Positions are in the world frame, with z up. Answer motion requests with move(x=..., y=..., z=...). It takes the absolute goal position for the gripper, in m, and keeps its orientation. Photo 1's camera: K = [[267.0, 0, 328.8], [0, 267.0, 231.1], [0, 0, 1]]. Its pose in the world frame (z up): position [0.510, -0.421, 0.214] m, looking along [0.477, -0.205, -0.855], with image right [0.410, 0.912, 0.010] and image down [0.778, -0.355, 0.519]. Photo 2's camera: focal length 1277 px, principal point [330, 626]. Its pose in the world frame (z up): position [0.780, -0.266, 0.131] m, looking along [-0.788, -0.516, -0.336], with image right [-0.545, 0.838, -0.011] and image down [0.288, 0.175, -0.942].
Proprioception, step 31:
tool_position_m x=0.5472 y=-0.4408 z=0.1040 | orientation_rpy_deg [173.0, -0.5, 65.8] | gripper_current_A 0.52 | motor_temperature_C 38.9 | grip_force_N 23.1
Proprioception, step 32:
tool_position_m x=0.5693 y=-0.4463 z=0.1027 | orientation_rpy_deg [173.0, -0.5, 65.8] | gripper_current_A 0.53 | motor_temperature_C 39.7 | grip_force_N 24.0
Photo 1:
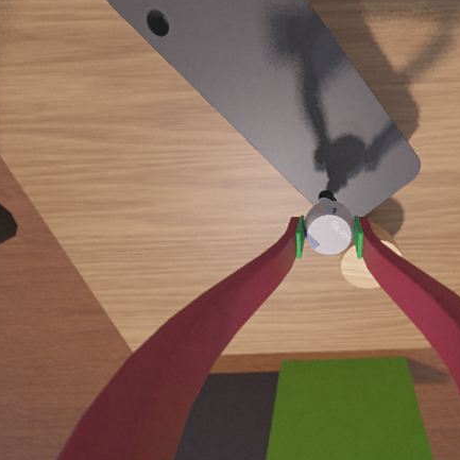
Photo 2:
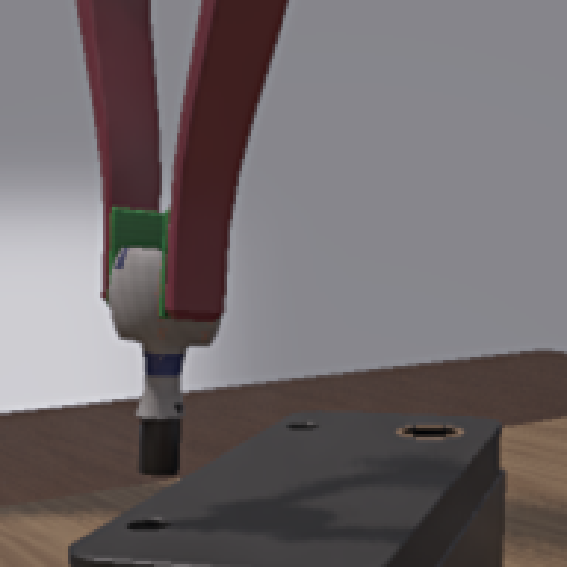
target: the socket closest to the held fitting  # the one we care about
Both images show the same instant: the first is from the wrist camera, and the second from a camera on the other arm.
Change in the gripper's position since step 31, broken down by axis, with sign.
x=0.0221 y=-0.0055 z=-0.0013
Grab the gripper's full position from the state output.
x=0.5693 y=-0.4463 z=0.1027
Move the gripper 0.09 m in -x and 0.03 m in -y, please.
move(x=0.4793, y=-0.4763, z=0.1027)
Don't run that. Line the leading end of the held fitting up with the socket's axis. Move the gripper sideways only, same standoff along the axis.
move(x=0.5703, y=-0.4489, z=0.1027)
